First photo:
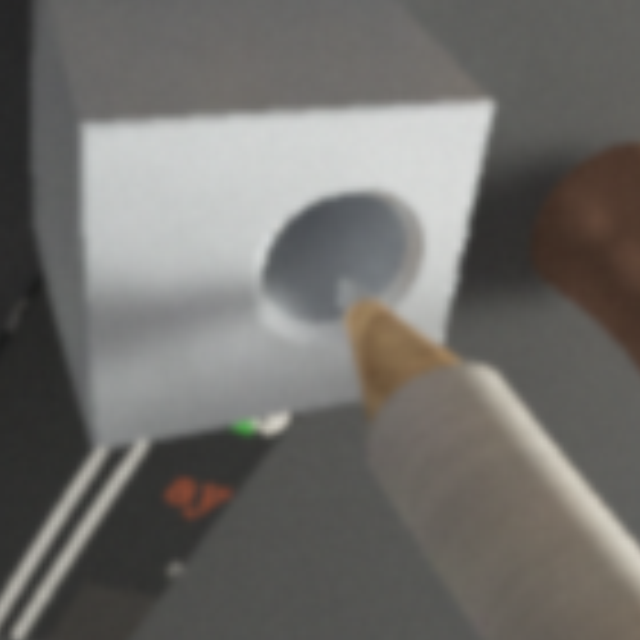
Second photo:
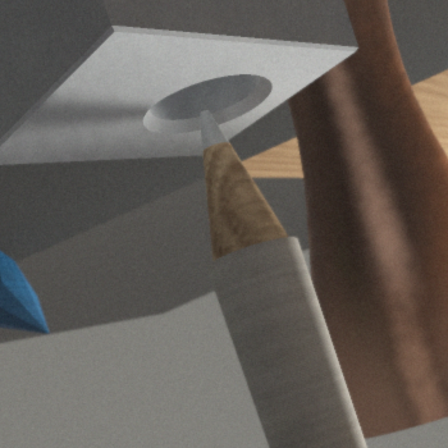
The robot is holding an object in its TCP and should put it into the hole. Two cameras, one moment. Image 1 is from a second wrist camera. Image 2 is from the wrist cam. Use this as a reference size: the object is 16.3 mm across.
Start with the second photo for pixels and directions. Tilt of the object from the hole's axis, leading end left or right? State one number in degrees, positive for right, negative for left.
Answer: 0.0

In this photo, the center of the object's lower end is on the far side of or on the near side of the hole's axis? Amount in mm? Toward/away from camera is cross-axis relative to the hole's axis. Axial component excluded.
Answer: 2.0 mm to the far side

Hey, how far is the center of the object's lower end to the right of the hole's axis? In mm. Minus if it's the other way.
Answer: -1.0
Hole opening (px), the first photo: (340, 268)
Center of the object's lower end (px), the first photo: (344, 283)
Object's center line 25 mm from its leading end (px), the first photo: (438, 427)
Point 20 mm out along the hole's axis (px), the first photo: (413, 380)
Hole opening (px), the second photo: (208, 105)
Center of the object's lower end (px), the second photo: (204, 112)
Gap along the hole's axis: 0.2 mm
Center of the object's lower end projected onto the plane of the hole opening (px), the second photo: (204, 111)
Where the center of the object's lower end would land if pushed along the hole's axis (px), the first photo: (343, 282)
